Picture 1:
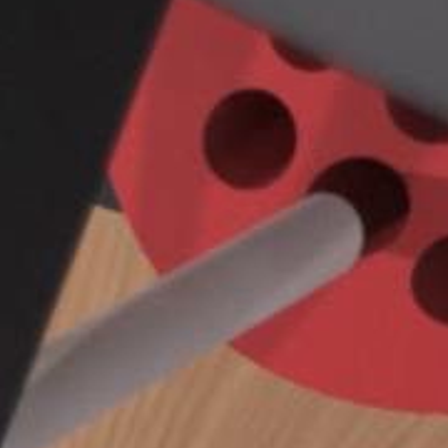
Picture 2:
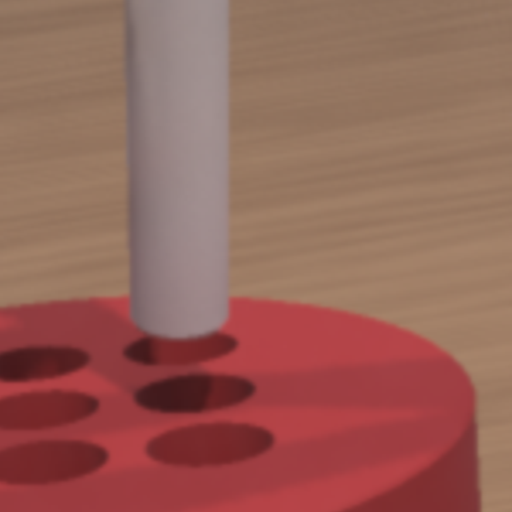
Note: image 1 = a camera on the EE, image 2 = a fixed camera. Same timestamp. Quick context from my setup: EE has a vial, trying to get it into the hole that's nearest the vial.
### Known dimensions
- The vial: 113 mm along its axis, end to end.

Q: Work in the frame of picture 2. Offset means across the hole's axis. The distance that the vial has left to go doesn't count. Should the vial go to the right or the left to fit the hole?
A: It should go to the right.
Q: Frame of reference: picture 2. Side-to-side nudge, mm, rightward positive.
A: 1.2 mm
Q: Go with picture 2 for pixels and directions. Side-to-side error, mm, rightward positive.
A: -1.2 mm
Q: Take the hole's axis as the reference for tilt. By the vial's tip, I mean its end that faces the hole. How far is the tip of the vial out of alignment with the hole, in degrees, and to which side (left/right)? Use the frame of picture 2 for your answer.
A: 4 degrees, left
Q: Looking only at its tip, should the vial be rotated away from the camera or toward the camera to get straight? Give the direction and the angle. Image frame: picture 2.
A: Toward the camera, 13°
